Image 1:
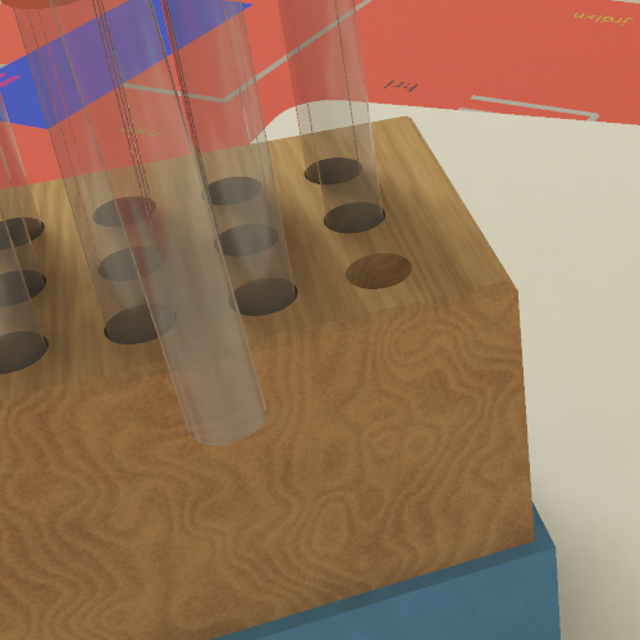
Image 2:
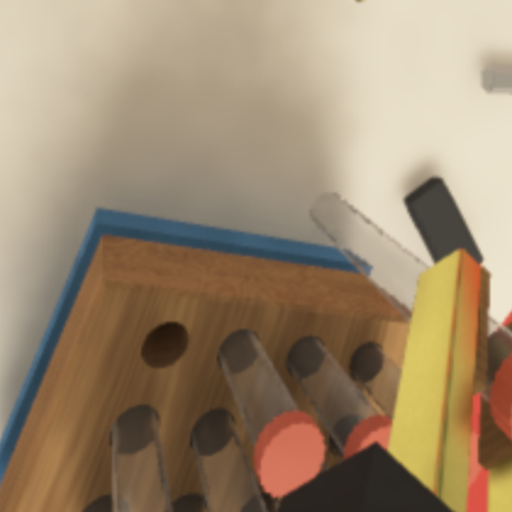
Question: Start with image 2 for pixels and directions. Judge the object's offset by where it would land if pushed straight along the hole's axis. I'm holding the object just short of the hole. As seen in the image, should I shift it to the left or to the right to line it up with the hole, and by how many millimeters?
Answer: To the left, 33 mm
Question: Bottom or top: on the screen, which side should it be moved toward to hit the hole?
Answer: bottom
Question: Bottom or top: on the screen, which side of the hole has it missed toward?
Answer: top
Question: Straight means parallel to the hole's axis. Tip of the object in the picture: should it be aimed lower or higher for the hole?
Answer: lower
